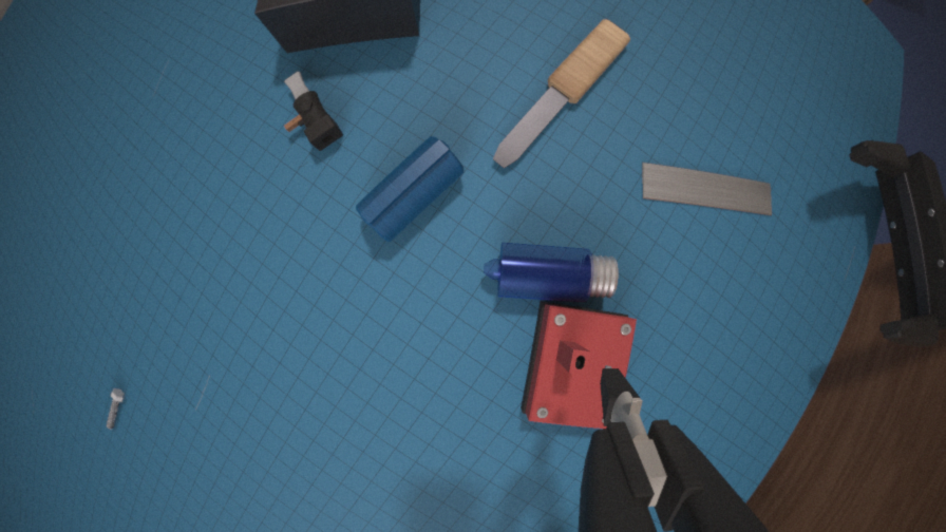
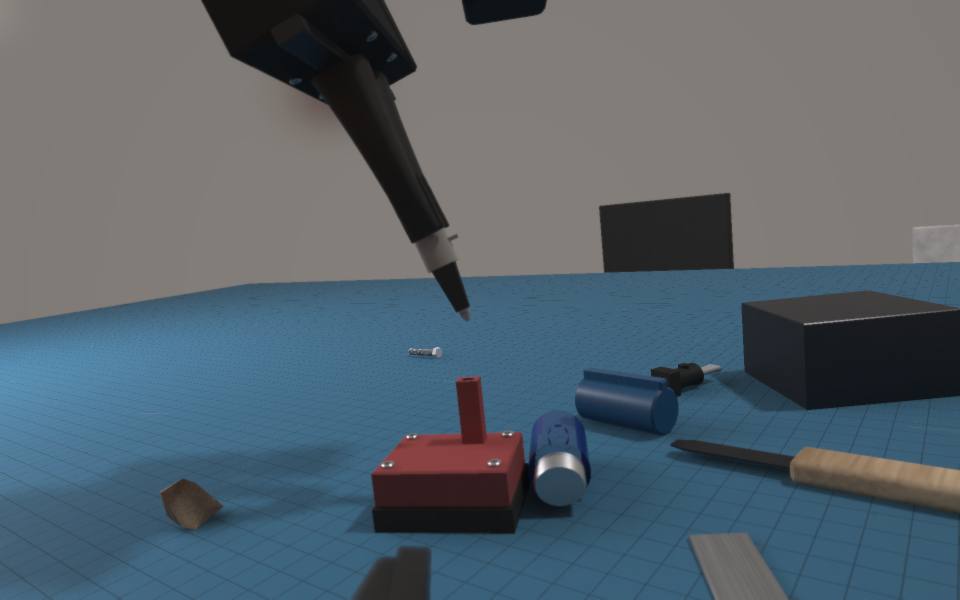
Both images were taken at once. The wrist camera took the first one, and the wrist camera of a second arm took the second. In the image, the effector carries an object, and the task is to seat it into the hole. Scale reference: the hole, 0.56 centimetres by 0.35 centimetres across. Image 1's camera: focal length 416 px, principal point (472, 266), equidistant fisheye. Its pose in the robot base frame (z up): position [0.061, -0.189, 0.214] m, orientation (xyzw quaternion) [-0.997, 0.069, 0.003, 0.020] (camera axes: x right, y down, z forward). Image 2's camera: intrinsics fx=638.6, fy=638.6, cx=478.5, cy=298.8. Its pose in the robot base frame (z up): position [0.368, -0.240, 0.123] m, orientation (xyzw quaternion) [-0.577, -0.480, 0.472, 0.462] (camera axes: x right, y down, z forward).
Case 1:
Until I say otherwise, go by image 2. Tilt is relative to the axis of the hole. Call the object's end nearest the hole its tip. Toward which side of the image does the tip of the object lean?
Right
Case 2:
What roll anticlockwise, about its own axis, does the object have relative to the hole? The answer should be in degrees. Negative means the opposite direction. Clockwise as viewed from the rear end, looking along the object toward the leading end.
8
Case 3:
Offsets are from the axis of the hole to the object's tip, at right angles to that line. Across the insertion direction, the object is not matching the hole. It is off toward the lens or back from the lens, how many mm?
Toward the lens, 2.7 mm.
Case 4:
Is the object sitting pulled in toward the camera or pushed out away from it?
Pulled in toward the camera, 2.7 mm.
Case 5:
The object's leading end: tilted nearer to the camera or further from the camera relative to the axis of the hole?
Nearer
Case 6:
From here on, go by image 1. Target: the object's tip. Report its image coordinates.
(606, 367)
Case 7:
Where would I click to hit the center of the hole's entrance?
(580, 362)
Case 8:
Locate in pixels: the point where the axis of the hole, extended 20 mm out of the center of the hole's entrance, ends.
(593, 373)
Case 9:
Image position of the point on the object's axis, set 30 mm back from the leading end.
(625, 422)
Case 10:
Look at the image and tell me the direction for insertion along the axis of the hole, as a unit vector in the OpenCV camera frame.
[0.01, 0.04, 1.00]
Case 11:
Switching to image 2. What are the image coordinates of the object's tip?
(468, 320)
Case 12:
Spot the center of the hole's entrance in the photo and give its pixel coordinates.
(468, 379)
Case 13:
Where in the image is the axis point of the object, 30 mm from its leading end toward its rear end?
(439, 256)
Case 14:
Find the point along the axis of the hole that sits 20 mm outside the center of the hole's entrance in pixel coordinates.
(463, 334)
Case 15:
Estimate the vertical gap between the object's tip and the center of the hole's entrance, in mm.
26.0 mm
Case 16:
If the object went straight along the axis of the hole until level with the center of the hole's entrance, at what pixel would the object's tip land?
(474, 379)
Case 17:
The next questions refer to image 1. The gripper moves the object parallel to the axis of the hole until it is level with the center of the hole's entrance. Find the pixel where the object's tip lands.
(586, 354)
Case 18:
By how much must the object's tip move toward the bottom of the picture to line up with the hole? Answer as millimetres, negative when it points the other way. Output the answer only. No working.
3.0
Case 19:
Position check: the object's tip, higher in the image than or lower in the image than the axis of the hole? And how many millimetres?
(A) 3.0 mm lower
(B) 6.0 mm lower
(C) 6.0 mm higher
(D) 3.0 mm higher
D
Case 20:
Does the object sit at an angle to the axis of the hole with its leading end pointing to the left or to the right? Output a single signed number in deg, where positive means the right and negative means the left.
5
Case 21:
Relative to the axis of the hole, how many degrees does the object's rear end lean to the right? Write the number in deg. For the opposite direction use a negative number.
-5
